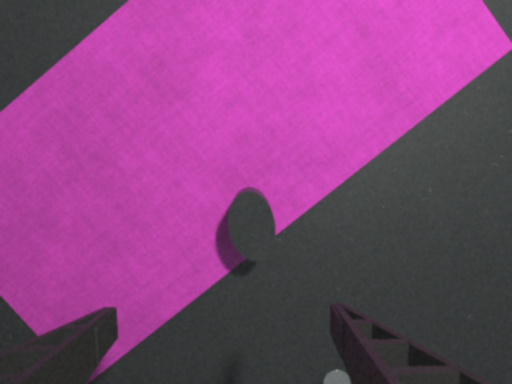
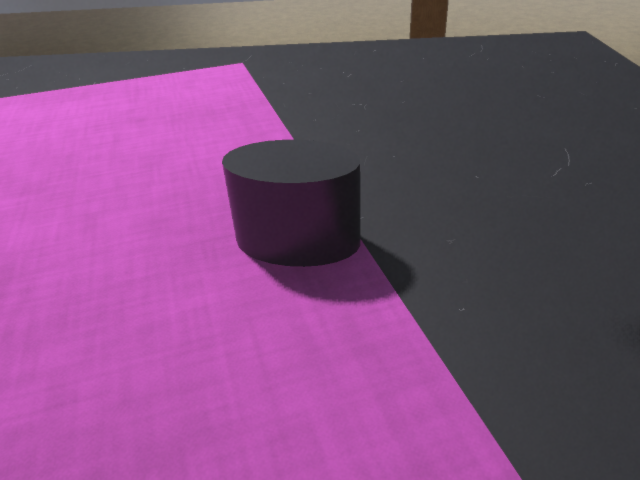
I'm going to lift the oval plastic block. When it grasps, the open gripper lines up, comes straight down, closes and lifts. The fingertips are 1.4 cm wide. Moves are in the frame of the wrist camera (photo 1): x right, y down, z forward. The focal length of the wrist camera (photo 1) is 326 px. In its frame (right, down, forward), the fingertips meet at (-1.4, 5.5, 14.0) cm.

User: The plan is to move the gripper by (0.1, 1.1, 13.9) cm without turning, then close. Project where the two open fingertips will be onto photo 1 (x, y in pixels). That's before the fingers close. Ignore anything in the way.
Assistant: (187, 269) and (293, 268)

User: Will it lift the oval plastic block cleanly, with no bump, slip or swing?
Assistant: No

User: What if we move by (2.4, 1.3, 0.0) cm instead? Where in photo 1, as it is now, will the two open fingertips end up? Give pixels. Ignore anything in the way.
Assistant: (174, 352) and (386, 348)

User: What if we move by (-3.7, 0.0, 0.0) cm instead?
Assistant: (31, 322) and (243, 318)
